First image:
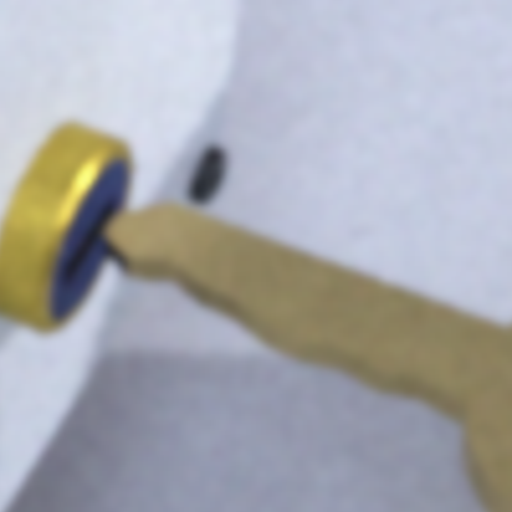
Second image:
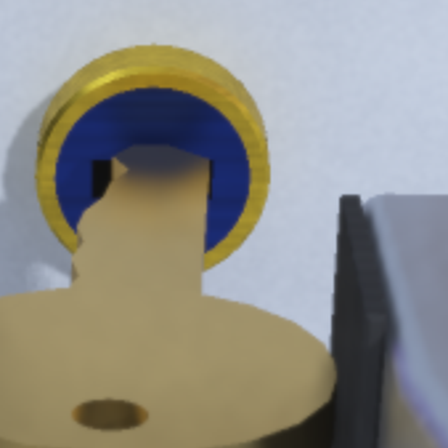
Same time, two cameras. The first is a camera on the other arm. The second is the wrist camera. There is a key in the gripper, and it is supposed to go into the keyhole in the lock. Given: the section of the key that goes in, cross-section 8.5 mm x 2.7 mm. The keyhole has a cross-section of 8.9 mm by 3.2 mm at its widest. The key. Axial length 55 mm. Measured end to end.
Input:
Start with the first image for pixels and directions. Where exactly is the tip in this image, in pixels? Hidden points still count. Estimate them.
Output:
(112, 233)

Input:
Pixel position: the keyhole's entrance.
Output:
(89, 240)

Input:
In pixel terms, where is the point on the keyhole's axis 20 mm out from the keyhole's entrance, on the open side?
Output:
(316, 332)

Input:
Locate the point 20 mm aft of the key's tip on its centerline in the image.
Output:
(340, 321)

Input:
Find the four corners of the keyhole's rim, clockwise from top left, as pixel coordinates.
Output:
(114, 191), (113, 215), (64, 289), (64, 265)

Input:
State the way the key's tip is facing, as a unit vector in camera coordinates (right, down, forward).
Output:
[-0.83, -0.35, 0.44]

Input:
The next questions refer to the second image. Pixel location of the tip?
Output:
(151, 163)

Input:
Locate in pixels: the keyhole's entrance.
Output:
(152, 179)

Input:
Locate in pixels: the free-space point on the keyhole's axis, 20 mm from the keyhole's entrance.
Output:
(153, 297)

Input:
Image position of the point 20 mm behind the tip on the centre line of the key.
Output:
(137, 255)

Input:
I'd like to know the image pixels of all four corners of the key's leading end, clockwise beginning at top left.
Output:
(134, 144), (169, 145), (168, 181), (133, 180)

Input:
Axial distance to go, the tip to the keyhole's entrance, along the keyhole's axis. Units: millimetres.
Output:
2 mm

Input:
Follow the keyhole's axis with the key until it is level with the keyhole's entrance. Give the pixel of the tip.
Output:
(151, 152)

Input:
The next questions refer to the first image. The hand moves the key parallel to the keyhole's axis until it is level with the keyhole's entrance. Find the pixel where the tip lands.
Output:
(89, 224)

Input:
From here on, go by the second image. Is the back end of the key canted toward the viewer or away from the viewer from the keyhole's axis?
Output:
Toward

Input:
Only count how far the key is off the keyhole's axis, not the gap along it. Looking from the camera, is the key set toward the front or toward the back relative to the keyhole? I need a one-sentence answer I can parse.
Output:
It is set toward the front.

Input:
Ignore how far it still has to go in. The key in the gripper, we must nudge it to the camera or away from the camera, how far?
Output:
Away from the camera, 2 mm.

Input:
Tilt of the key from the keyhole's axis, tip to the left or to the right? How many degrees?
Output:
3° right

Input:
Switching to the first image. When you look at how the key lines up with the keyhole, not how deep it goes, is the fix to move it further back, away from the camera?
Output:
Yes

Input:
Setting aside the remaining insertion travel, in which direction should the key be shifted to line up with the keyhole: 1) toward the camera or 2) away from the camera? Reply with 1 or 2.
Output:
2
